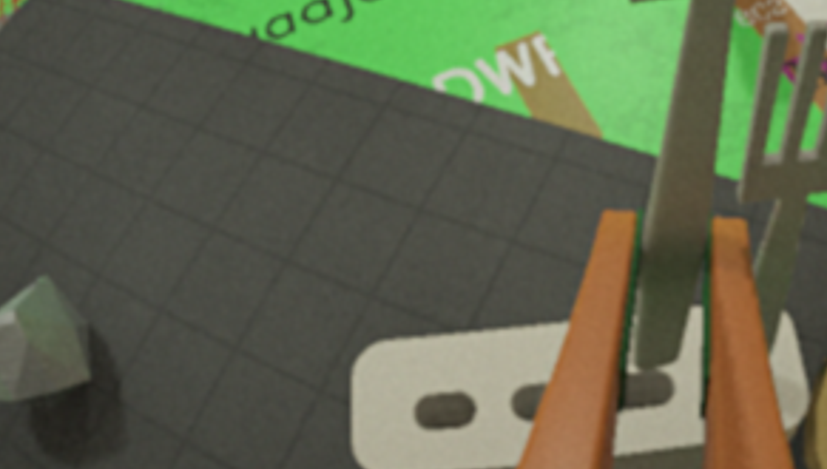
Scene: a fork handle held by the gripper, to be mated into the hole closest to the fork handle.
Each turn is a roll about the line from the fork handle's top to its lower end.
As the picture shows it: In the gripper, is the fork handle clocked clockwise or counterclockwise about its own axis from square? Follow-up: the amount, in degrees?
18.7° counterclockwise
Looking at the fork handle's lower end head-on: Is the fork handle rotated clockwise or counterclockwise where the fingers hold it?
Clockwise
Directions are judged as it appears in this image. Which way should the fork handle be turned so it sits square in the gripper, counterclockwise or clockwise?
Clockwise
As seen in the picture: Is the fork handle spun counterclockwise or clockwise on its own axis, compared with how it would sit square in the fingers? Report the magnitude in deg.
18.7° counterclockwise
